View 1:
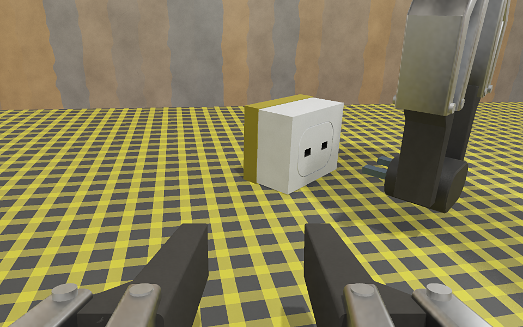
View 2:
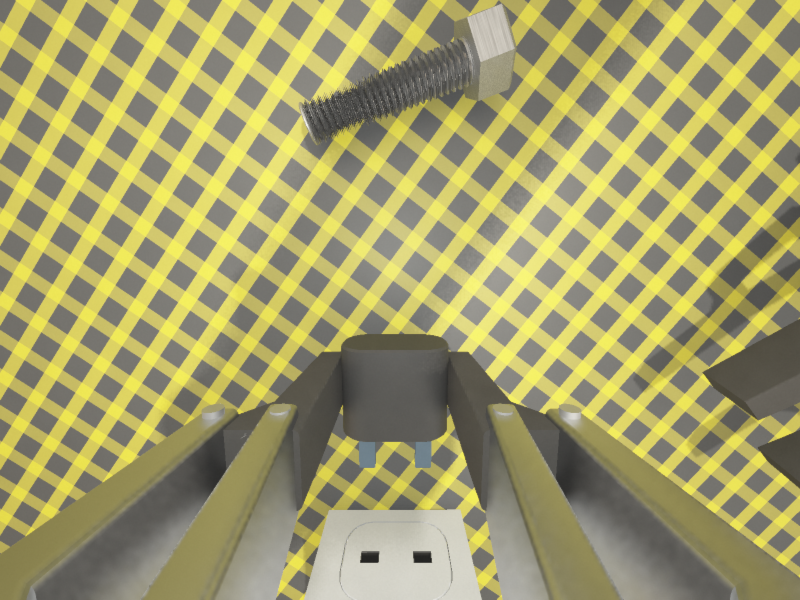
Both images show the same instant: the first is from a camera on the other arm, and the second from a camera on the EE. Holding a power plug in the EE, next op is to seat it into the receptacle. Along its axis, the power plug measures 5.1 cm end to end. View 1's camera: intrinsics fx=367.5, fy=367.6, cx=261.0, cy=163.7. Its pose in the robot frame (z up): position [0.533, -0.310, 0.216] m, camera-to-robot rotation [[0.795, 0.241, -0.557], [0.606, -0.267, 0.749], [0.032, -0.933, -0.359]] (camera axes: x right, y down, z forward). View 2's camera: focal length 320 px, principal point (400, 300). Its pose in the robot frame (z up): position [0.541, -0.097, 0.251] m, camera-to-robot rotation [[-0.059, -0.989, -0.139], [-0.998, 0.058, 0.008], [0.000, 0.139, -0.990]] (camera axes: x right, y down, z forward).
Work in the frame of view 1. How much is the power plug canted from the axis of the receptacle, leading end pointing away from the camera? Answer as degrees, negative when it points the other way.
0.2
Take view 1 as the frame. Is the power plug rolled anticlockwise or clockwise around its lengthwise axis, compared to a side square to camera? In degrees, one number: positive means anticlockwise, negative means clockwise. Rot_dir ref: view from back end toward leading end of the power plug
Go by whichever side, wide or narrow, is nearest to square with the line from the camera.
20.9
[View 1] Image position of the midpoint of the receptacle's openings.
(316, 148)
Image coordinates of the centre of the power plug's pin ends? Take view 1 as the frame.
(371, 163)
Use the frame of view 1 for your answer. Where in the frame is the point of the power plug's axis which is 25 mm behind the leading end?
(410, 174)
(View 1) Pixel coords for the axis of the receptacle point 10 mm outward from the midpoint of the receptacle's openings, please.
(328, 152)
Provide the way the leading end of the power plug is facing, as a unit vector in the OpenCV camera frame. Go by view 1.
[-0.76, -0.26, 0.60]
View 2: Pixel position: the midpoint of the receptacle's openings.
(396, 556)
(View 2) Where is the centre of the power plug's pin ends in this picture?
(395, 465)
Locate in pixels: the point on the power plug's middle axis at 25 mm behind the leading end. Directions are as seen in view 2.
(395, 406)
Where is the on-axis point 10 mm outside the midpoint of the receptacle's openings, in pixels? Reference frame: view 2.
(395, 535)
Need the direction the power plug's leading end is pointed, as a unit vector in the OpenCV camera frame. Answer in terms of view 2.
[0.00, 0.99, 0.14]
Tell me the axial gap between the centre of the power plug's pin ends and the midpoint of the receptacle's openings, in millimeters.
41.7
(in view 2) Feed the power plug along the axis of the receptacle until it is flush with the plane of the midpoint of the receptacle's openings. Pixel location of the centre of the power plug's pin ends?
(395, 556)
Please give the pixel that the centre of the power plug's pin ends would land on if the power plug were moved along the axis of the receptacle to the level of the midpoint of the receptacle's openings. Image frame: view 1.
(316, 148)
